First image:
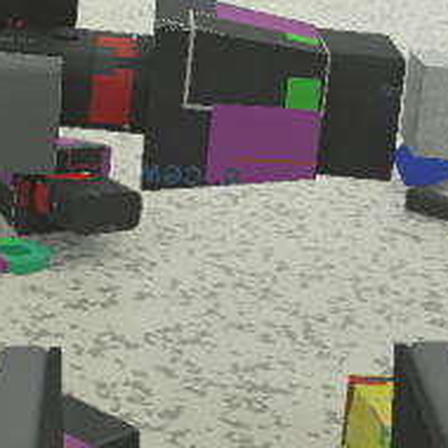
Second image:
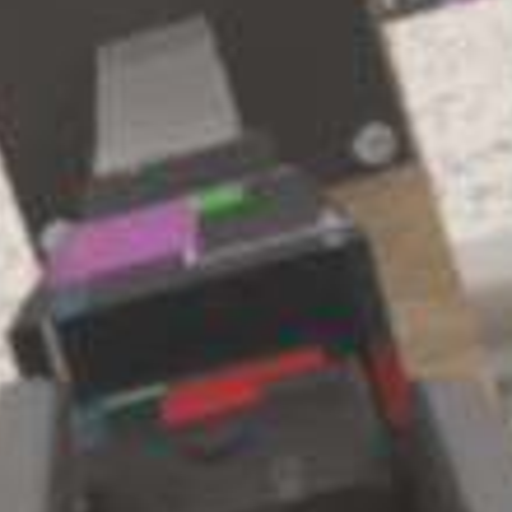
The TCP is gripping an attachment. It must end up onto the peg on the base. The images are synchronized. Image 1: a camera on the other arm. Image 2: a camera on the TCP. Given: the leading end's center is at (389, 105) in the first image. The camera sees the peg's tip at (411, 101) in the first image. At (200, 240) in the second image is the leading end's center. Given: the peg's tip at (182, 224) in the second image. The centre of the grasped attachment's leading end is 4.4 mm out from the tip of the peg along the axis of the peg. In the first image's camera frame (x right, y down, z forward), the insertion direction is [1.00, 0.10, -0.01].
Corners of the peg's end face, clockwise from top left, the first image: (409, 48), (424, 65), (413, 156), (399, 134)
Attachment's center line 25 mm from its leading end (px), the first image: (259, 93)
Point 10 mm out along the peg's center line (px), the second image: (185, 256)
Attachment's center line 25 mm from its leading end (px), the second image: (213, 329)
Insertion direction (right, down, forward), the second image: [-0.01, -0.23, 0.97]
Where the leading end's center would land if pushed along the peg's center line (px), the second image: (199, 226)
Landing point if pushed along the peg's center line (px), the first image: (412, 108)

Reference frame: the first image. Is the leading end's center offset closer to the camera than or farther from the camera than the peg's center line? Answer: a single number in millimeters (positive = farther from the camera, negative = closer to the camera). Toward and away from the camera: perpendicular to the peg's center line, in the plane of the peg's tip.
-1.7

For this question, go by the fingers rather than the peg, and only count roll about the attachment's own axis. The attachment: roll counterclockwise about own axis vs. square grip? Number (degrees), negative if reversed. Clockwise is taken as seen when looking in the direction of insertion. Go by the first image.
+15

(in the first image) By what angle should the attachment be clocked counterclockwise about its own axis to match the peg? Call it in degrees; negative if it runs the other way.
+2

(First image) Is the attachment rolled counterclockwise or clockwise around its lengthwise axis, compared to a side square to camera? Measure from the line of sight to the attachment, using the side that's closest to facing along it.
Clockwise

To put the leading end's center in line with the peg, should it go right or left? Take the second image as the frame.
Left

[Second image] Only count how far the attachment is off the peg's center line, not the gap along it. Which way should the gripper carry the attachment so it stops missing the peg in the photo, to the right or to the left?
It should carry it to the left.
